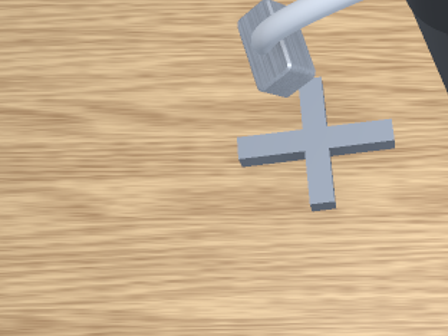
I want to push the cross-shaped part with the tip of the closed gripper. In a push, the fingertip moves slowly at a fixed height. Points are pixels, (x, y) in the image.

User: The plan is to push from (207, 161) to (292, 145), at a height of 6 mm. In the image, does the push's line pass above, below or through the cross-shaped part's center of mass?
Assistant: Through it

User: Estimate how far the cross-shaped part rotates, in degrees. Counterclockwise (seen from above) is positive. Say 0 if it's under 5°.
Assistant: 0
